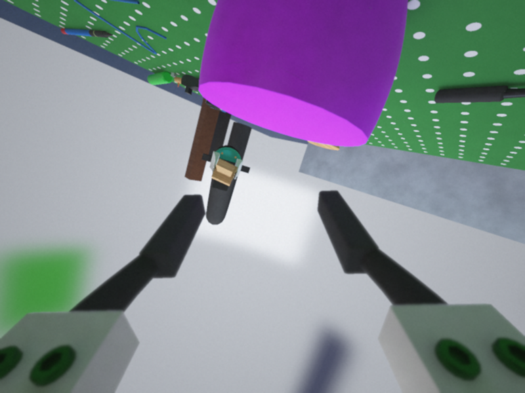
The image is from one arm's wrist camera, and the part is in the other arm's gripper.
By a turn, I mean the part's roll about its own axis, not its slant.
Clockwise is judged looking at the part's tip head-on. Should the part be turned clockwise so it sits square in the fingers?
No
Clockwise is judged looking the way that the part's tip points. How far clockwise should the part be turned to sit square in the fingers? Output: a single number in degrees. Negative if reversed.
+9.5
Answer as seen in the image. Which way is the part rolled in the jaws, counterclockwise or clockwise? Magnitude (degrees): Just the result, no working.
Clockwise, 9.5°
